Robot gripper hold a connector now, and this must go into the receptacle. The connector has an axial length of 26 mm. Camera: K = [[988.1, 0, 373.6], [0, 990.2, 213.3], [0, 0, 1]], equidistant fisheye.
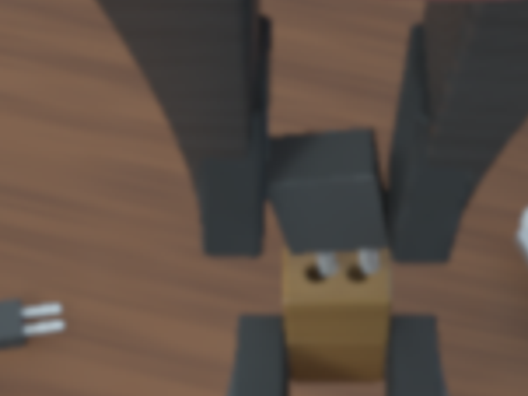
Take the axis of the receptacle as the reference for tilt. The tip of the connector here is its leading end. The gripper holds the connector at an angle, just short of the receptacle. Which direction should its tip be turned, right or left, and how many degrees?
Left, 8 degrees
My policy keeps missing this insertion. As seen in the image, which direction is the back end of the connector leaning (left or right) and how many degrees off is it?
Left, 8 degrees
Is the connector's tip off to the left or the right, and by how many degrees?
The right, 8°
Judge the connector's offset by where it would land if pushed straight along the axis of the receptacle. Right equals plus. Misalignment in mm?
1.6 mm
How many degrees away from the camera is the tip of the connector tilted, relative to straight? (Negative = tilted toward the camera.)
6°
